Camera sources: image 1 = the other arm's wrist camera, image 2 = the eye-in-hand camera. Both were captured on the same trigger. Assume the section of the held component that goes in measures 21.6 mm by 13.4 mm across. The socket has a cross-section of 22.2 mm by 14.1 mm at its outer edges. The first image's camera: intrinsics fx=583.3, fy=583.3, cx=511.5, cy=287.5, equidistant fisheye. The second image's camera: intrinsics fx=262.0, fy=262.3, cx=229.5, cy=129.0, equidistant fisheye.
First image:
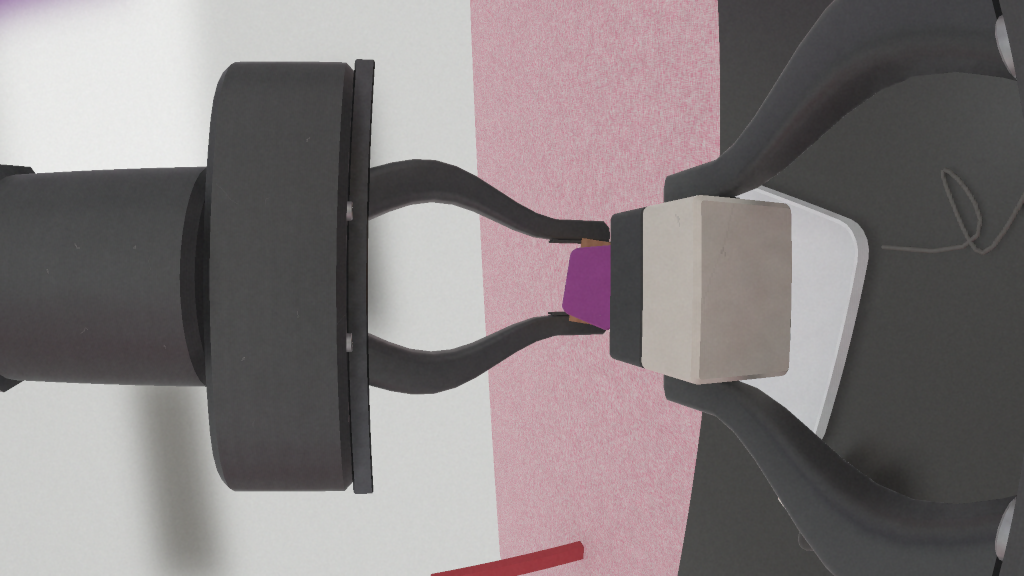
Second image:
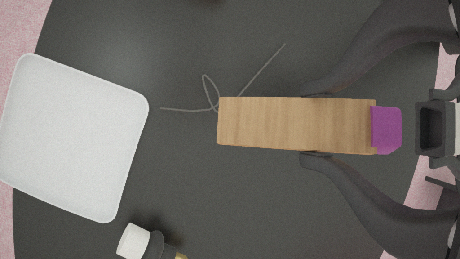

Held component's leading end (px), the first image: [592, 284]
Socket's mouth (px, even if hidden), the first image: [655, 286]
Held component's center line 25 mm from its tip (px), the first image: [590, 279]
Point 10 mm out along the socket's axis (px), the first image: [632, 285]
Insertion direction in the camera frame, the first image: [0.27, 0.02, -0.96]
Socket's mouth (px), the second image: [429, 128]
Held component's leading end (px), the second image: [394, 129]
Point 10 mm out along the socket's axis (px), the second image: [420, 128]
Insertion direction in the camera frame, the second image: [0.96, -0.01, 0.26]
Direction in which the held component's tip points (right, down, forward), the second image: [0.99, 0.04, -0.11]
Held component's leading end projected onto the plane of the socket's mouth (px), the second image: [429, 128]
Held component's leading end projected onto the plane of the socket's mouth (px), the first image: [655, 286]
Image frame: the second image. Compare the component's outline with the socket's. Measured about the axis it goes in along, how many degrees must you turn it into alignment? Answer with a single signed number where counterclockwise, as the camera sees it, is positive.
-8 degrees
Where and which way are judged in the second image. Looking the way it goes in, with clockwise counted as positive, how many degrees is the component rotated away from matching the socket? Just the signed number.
-8
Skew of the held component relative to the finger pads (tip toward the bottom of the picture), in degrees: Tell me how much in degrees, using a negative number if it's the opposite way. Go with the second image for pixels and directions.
+2
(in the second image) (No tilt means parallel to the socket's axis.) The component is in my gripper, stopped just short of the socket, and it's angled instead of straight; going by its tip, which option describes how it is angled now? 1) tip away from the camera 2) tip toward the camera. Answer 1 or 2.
2
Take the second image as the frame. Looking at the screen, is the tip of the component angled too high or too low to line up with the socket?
Too low
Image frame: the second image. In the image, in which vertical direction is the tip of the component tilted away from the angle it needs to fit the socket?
Down
